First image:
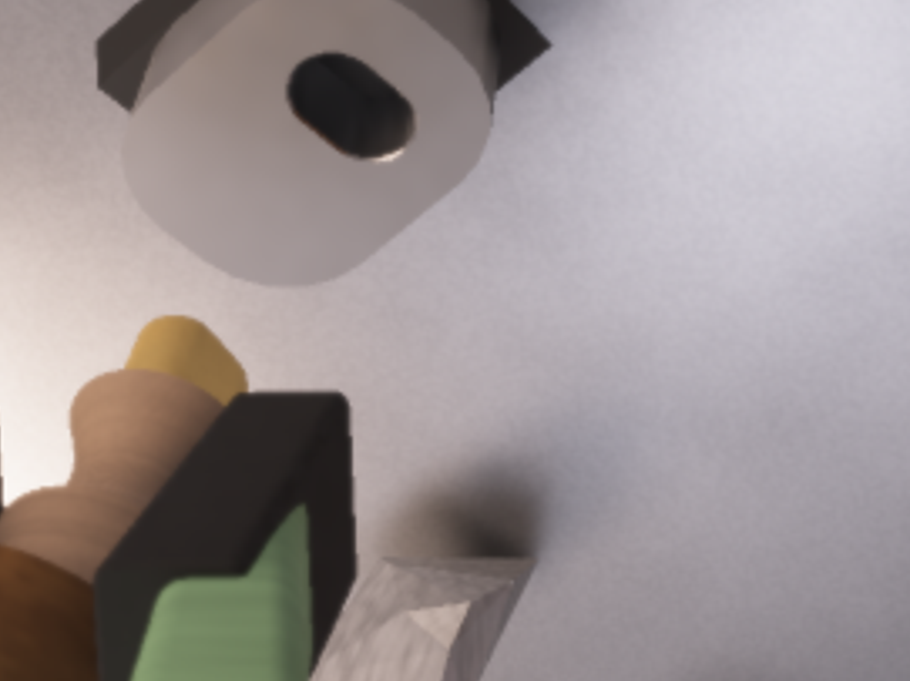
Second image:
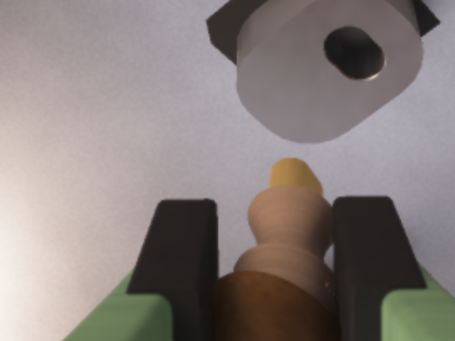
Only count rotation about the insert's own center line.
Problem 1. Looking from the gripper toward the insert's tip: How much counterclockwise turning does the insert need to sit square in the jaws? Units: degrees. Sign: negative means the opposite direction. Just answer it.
-30
